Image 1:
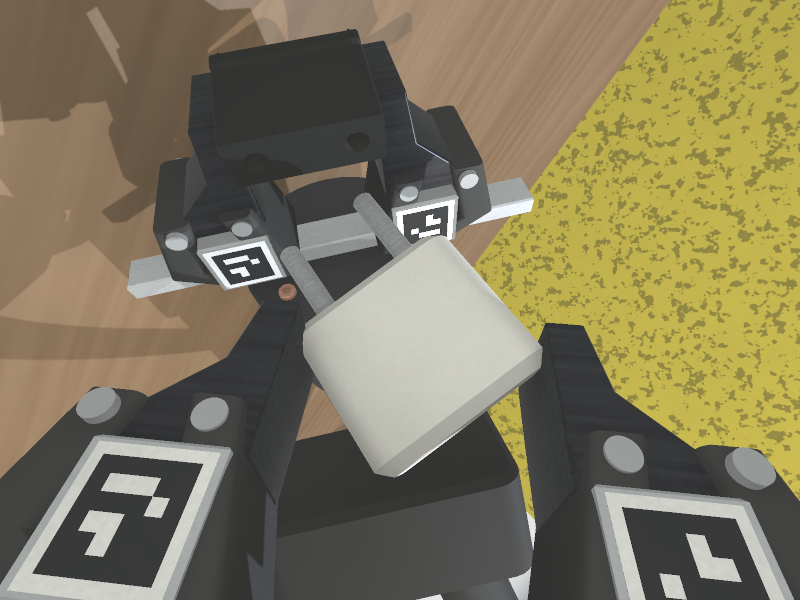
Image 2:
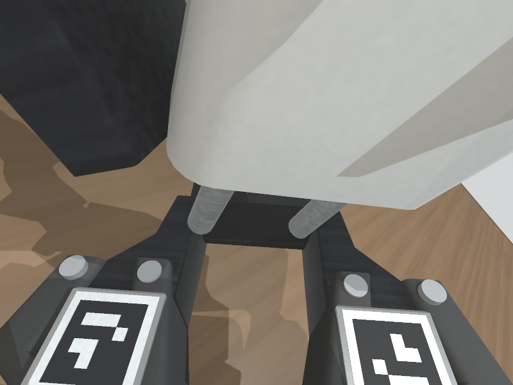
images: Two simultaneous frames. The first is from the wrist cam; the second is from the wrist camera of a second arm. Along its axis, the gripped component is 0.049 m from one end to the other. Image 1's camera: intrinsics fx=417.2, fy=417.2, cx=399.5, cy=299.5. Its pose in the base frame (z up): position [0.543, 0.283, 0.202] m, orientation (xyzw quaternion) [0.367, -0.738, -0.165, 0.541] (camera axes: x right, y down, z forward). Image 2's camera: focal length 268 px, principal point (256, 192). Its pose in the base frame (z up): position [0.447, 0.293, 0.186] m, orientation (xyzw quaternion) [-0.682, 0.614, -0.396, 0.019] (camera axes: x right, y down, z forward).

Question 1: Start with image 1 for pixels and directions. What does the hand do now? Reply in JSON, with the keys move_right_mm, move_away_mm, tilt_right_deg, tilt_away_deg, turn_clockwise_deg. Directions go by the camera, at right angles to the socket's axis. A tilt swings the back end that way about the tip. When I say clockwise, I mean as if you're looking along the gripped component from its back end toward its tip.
{"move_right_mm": -0.4, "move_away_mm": -14.6, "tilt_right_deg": -20, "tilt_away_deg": 3, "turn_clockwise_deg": 11}

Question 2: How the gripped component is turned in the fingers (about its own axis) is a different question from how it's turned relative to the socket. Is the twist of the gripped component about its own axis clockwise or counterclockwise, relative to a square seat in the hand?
Counterclockwise
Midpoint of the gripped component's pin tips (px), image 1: (324, 225)
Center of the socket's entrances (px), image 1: (307, 152)
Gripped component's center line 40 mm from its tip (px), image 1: (436, 378)
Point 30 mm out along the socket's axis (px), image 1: (336, 295)
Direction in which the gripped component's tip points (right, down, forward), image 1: [-0.56, -0.74, 0.37]
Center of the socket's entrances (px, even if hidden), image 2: (258, 183)
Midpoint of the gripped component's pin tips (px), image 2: (252, 226)
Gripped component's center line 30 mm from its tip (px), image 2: (366, 91)
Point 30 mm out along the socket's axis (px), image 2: (267, 56)
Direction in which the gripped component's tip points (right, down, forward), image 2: [-0.38, 0.53, 0.76]
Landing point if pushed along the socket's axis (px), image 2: (251, 241)
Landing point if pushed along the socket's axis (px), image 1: (319, 201)

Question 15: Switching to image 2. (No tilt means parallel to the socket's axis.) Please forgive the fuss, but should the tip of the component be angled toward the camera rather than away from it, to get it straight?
No

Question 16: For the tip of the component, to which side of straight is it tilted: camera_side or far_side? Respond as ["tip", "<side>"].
["tip", "camera_side"]
